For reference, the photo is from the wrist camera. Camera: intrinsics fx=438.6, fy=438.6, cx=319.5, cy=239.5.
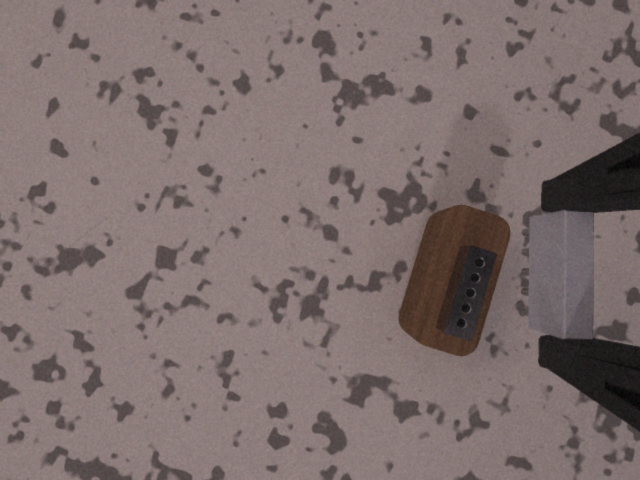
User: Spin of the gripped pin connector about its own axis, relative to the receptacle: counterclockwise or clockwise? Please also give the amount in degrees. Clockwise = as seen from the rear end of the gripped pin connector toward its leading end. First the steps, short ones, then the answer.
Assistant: Across its leading end, its midline runs from (524, 315) to (525, 228)
Matched to the receptacle, that would run from (512, 313) to (536, 230)
So it's rolled about 15° counterclockwise
Answer: 15° counterclockwise

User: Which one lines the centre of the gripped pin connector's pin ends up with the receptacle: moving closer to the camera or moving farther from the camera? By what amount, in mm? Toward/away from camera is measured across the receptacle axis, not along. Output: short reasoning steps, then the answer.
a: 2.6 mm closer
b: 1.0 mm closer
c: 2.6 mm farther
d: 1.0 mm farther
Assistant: Leading end at (524, 271), receptacle at (470, 292)
Gap along the axis ≈ 28.0 mm
Pushed straight in, it lands at (482, 268)
Its miss has a component of 8.1 px farther from the camera
Scale that way ≈ 3.09 px/mm
Offset = 8.1 / 3.09 = 2.6 mm
Answer: a

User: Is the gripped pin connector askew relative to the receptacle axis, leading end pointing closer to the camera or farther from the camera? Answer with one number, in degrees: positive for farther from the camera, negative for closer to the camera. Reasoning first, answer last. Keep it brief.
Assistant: If it were straight, the gripped pin connector would be seen about 26° from end-on
It's seen about 25° from end-on
Its rear end leans 26 - 25 = 1° closer to the camera, so its leading end points farther from the camera
Answer: +1

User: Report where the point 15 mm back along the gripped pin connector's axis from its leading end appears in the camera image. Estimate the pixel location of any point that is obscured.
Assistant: (556, 273)

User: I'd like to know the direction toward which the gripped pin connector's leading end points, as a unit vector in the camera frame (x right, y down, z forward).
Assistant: [-0.01, 0.05, 1.00]

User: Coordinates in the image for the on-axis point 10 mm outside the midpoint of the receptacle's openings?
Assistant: (482, 295)

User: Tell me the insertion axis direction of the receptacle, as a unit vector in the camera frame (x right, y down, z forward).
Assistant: [-0.02, 0.03, 1.00]

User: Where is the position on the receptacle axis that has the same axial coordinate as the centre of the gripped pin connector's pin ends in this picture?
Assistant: (510, 302)

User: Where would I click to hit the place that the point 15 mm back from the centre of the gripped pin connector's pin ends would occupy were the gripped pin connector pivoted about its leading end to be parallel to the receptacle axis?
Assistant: (557, 274)
